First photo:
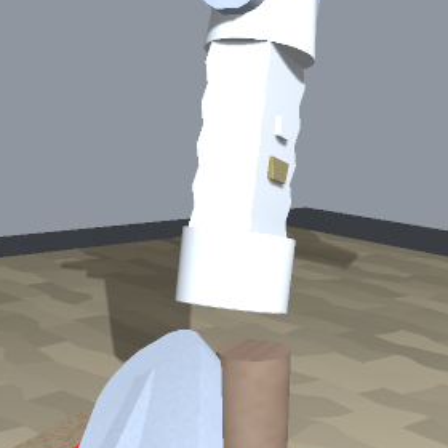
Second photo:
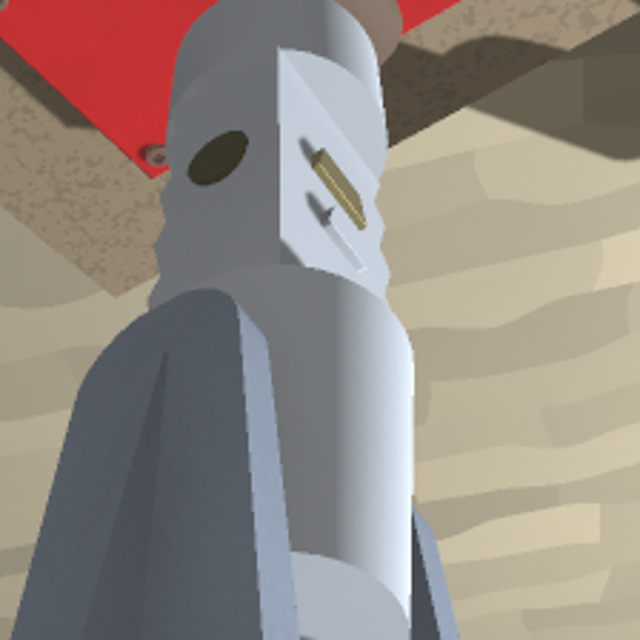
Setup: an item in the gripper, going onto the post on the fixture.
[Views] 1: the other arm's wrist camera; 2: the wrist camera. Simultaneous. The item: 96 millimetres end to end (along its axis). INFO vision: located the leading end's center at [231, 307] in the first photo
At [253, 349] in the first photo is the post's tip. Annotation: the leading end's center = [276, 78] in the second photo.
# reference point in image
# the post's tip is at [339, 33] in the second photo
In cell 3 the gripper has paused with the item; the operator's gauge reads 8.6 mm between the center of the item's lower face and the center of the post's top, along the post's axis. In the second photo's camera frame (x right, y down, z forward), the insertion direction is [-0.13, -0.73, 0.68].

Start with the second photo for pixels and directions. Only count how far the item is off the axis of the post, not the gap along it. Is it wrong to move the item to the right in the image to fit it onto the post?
No

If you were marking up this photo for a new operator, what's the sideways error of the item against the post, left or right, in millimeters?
Left, 10.3 mm

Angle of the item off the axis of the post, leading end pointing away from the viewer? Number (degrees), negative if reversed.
13

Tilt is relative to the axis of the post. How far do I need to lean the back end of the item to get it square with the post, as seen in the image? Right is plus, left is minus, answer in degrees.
5°

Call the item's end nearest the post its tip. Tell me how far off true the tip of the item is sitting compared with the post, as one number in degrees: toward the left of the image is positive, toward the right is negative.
-5°
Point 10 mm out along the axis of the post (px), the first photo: [254, 310]
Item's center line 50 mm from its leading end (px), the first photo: [253, 108]
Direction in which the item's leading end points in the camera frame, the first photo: [-0.12, 0.99, 0.10]
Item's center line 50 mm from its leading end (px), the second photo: [277, 296]
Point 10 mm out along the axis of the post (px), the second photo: [351, 77]
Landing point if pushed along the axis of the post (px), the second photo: [268, 41]
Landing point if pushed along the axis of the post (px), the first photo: [230, 339]
